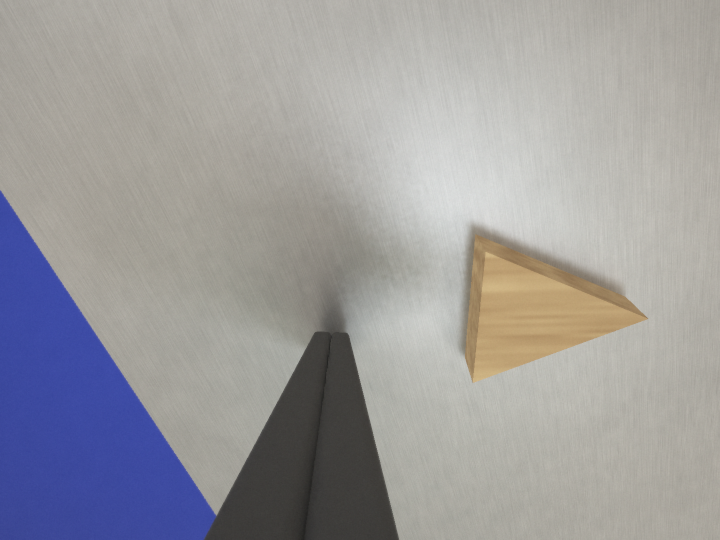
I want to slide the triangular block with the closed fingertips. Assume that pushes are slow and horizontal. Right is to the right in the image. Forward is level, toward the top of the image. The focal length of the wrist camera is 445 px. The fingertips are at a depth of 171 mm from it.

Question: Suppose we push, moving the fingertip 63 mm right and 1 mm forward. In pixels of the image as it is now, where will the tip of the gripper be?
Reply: (496, 347)

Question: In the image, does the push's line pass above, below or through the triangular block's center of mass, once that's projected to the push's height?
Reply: Below it

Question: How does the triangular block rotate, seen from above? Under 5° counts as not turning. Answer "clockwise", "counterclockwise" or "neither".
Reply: counterclockwise
